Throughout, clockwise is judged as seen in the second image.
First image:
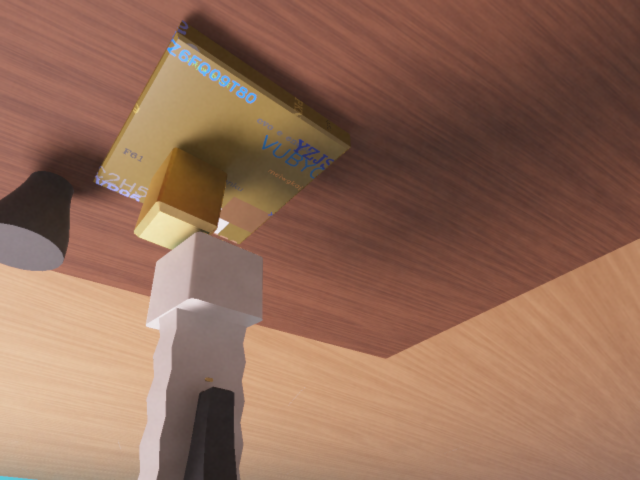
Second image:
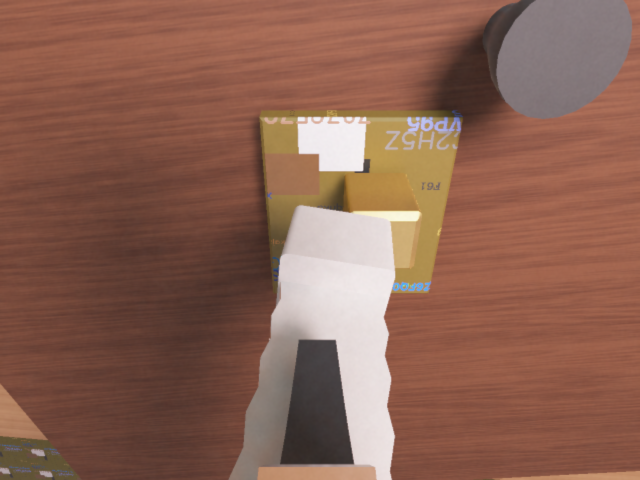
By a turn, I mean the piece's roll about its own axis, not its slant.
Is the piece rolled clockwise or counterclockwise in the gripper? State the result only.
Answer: Clockwise
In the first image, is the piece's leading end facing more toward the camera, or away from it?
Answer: Away
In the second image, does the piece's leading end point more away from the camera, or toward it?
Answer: Away
